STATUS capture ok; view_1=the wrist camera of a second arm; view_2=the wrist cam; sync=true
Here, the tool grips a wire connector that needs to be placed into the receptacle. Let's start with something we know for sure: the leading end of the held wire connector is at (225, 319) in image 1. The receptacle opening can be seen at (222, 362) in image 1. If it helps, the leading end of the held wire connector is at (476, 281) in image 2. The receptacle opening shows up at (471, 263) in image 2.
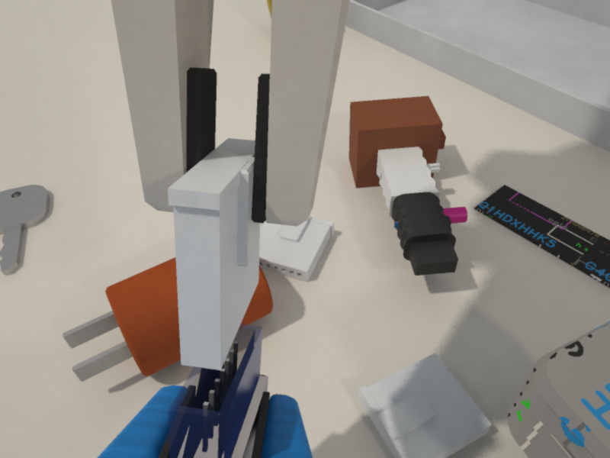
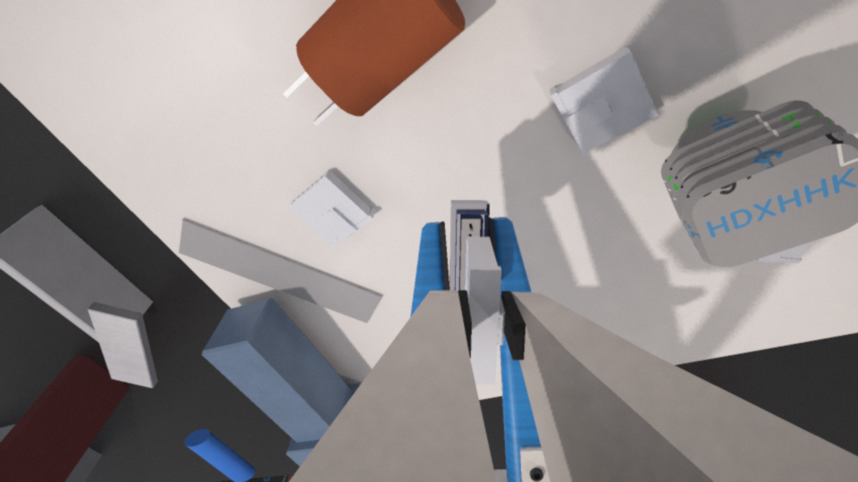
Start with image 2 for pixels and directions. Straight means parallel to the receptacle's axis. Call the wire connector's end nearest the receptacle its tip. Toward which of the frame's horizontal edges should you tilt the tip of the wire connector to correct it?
Toward the bottom edge
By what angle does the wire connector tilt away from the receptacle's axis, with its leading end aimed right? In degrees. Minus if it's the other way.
+0.4
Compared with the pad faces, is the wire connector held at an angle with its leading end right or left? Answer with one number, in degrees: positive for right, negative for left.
+0.4
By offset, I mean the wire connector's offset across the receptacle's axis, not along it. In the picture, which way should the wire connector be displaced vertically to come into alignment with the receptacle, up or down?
Up
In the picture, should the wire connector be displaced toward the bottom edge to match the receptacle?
No
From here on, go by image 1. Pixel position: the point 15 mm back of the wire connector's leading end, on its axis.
(224, 232)
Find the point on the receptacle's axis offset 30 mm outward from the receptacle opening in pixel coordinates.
(228, 188)
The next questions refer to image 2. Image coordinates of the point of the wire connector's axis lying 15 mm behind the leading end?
(479, 306)
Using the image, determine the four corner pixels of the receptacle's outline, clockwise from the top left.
(461, 218), (483, 219), (480, 305), (459, 305)
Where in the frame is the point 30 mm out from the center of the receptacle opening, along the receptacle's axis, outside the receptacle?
(478, 297)
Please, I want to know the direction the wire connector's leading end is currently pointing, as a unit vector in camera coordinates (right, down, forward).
[0.06, -0.30, 0.95]
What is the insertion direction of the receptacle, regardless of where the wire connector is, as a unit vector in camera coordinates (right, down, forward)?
[0.05, -0.20, 0.98]
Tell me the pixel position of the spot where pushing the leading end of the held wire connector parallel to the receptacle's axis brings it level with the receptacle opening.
(474, 272)
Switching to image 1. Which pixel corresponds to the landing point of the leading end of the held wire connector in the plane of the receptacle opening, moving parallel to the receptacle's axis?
(223, 371)
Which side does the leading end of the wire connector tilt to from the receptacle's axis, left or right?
right
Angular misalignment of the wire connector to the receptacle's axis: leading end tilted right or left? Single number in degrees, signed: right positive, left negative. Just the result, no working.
+1.8
